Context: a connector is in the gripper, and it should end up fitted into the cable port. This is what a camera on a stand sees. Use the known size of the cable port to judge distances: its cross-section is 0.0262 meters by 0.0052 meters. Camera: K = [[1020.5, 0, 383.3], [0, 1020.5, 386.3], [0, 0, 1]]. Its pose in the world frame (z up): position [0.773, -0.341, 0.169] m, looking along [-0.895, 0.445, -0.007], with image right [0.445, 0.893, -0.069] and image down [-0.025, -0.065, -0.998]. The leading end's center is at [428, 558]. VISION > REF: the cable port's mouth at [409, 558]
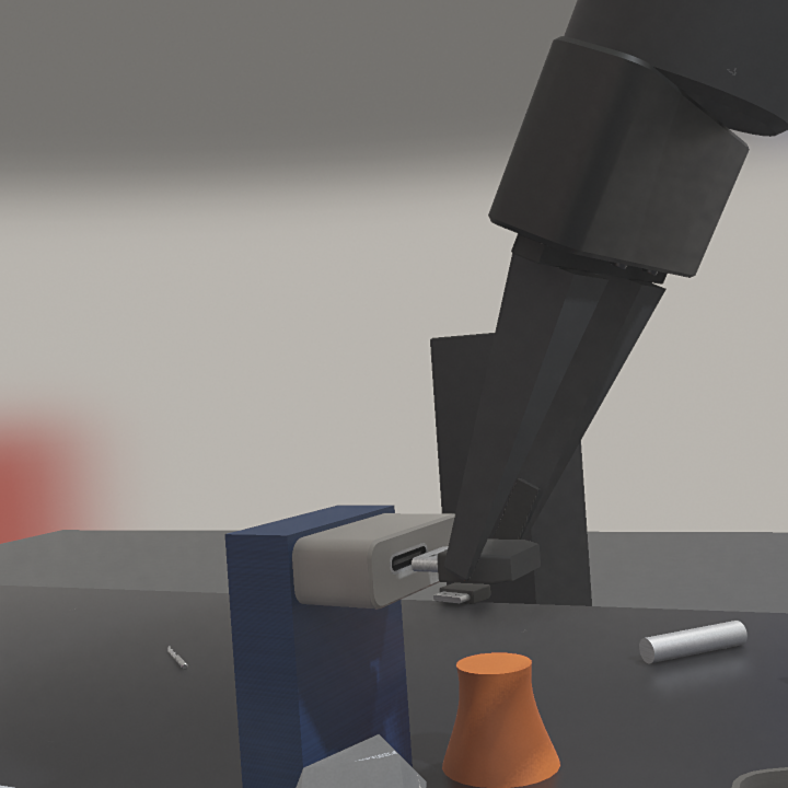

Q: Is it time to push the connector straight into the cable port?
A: Yes. It's lined up and straight, so push it straight in.
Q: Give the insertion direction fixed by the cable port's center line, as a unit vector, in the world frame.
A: [-0.84, -0.54, 0.00]
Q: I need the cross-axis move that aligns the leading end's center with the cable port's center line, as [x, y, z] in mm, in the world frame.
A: [-0.1, 0.1, -0.1]
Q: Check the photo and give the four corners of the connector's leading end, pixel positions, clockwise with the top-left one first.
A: [410, 558], [444, 545], [445, 558], [411, 572]
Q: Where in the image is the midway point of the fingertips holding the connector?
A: [479, 564]
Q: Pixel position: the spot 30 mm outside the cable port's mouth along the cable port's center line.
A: [484, 560]
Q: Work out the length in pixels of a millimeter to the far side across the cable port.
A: 1.3
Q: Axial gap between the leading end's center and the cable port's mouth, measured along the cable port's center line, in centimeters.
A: 0.79 cm
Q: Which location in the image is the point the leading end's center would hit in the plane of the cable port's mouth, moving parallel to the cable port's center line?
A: [409, 558]
